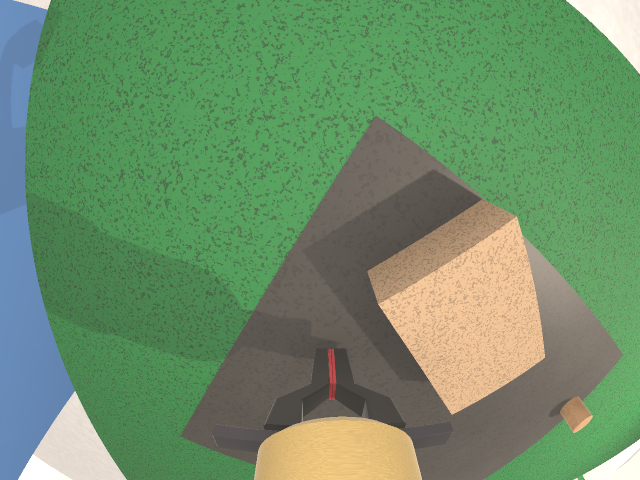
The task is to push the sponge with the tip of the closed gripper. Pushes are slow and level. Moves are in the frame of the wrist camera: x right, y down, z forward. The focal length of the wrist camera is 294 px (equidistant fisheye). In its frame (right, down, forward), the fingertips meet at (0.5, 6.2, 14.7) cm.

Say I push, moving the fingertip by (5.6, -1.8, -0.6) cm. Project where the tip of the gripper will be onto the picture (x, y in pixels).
(437, 325)

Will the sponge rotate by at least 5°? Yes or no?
No
